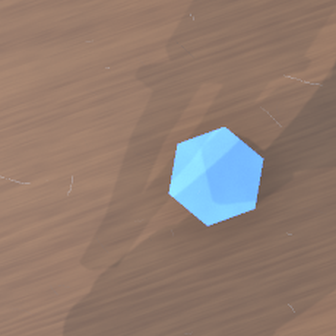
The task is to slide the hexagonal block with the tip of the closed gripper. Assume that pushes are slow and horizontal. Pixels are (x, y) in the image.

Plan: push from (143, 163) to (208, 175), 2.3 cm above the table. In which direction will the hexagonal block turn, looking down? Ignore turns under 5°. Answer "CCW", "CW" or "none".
none
